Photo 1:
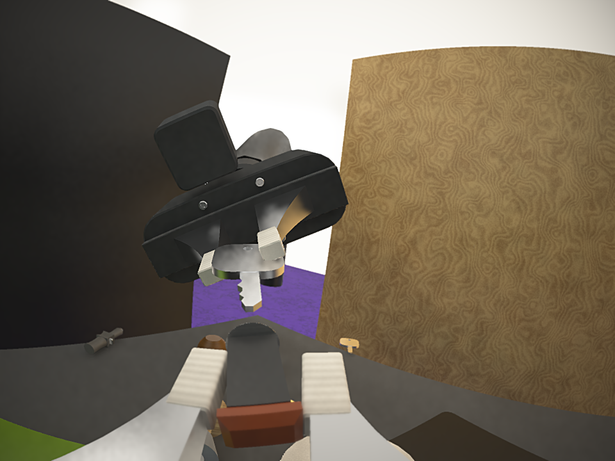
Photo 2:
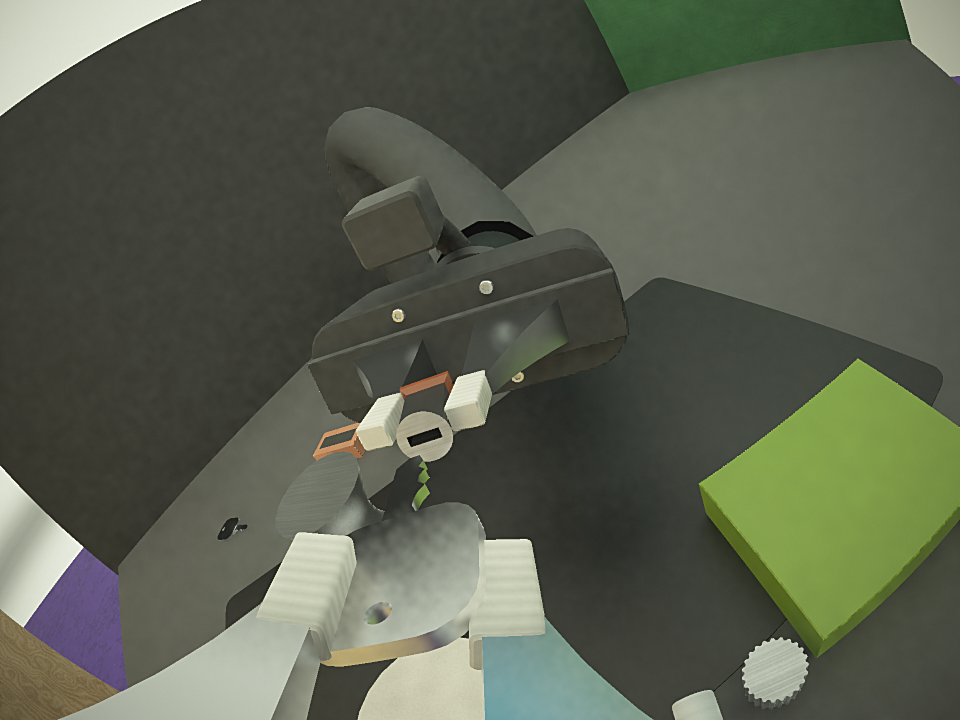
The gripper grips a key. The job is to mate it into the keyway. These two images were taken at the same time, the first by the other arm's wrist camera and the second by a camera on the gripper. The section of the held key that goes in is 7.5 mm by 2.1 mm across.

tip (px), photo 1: (249, 309)
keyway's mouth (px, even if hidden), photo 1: (252, 345)
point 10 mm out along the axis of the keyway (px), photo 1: (250, 324)
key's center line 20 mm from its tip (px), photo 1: (248, 277)
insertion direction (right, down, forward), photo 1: [0.21, 0.25, -0.94]
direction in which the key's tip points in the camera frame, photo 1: [0.19, 0.31, -0.93]
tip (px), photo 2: (416, 460)
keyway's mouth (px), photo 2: (424, 437)
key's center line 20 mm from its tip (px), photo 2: (404, 516)
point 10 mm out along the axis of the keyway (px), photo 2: (422, 459)
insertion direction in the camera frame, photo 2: [-0.05, -0.32, 0.94]
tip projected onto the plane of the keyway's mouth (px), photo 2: (421, 429)
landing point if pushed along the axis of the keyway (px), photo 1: (251, 337)
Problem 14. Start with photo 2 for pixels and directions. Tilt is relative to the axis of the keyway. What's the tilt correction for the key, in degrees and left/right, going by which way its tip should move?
2° left
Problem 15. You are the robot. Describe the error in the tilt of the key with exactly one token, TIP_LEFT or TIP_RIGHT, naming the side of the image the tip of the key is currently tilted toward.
TIP_RIGHT
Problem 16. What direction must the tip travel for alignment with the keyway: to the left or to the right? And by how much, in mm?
1.1 mm right
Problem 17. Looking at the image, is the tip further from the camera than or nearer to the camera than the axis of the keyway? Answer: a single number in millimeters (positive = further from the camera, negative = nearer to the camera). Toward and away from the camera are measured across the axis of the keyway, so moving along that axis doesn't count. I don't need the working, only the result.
-2.1
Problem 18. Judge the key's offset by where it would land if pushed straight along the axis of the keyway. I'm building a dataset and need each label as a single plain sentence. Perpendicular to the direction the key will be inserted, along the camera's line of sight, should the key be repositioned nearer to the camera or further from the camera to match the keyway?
It should be repositioned further from the camera.
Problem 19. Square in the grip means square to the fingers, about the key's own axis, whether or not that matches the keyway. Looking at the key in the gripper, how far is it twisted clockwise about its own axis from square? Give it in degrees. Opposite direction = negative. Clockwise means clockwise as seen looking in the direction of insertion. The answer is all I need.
-22
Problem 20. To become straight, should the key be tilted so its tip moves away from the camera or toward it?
It should be tilted so its tip moves toward the camera.
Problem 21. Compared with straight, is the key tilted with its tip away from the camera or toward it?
It's tilted with its tip away from the camera.
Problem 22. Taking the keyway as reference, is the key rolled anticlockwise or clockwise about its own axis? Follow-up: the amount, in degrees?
2° anticlockwise
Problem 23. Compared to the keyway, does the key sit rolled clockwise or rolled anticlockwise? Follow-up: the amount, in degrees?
2° anticlockwise
